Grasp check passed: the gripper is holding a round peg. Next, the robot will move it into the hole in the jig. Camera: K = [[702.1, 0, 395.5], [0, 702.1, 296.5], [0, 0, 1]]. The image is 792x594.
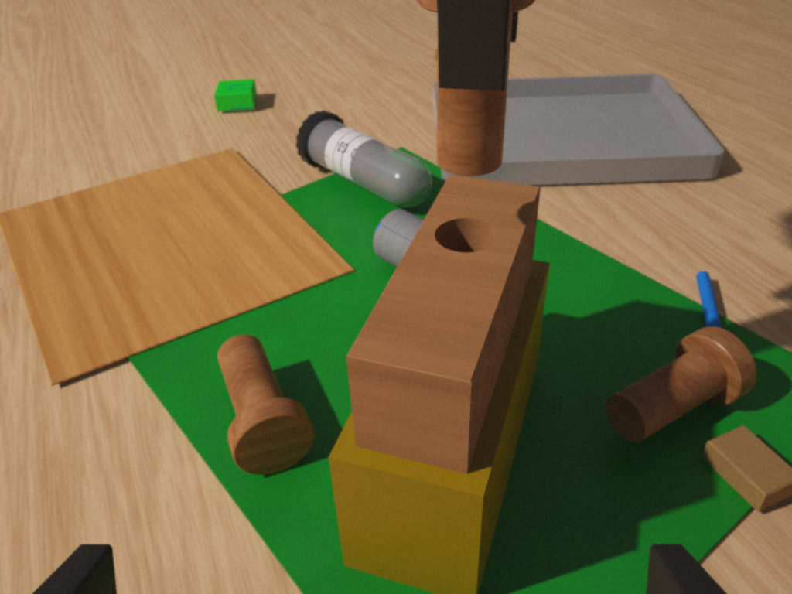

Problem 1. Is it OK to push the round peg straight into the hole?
Yes. It's lined up and straight, so slide it straight in.
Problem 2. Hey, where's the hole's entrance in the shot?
(465, 234)
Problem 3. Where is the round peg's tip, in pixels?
(469, 160)
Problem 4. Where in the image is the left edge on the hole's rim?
(434, 233)
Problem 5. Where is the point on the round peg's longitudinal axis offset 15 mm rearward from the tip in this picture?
(471, 108)
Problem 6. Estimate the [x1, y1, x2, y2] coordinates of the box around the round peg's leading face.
[436, 145, 501, 176]
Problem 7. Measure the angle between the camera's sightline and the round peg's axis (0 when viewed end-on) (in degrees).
63°
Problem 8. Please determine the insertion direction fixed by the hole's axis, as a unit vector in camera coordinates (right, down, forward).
[0.03, 0.79, 0.62]
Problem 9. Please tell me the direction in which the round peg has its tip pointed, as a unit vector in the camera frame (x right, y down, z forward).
[0.03, 0.78, 0.62]
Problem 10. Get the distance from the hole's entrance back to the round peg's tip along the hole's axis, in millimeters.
24.3 mm
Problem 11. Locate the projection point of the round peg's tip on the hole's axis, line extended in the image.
(468, 160)
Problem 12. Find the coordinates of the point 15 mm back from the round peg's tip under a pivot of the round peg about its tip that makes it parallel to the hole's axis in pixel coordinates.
(471, 108)
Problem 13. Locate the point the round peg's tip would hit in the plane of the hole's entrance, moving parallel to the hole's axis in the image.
(466, 234)
